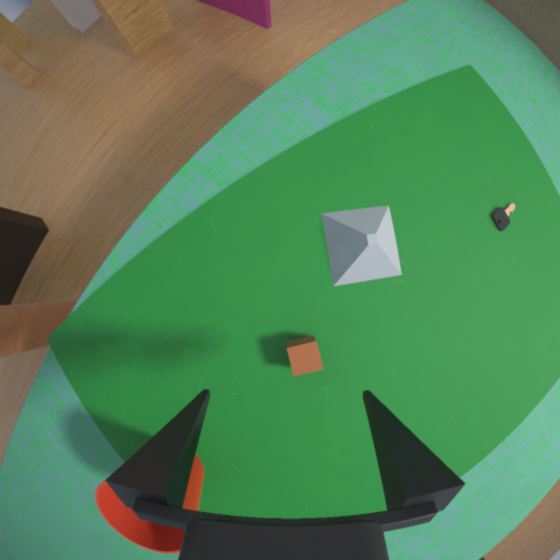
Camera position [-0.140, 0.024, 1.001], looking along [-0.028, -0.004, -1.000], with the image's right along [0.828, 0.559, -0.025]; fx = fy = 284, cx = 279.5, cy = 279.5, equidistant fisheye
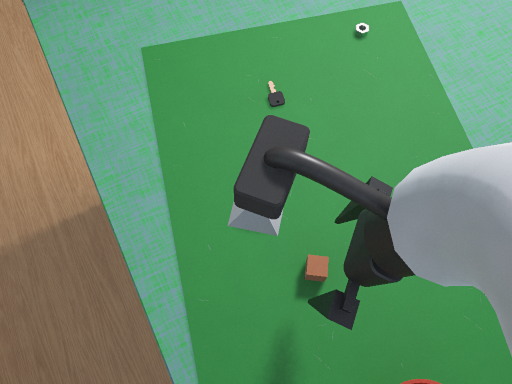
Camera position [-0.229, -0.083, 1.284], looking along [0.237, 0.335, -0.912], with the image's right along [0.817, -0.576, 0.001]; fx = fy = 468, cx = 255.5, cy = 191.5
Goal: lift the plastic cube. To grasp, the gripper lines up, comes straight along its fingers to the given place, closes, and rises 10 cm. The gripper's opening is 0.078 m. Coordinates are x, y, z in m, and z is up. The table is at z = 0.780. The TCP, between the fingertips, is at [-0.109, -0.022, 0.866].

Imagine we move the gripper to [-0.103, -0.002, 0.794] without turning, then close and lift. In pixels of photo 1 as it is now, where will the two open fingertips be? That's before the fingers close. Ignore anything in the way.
[255, 341] and [359, 340]

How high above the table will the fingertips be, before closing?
0.014 m

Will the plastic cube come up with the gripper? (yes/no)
yes

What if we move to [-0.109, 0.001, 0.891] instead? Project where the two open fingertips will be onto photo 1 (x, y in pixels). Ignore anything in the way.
[222, 373] and [407, 370]

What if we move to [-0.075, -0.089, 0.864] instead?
[206, 494] and [334, 498]

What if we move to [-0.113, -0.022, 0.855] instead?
[208, 380] and [352, 382]

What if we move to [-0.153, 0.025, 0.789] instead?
[222, 272] and [325, 272]
